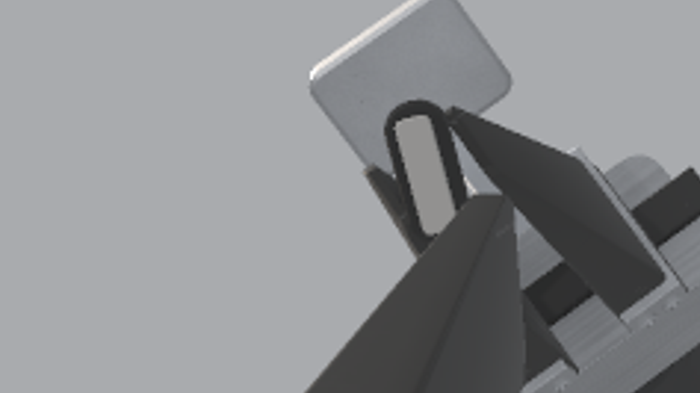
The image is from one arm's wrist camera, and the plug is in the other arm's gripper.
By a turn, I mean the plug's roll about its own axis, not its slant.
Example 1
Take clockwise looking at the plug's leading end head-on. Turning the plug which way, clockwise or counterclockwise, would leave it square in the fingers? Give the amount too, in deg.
counterclockwise, 22 degrees
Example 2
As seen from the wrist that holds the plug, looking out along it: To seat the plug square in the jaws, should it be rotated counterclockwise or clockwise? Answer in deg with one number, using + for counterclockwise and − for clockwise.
-22
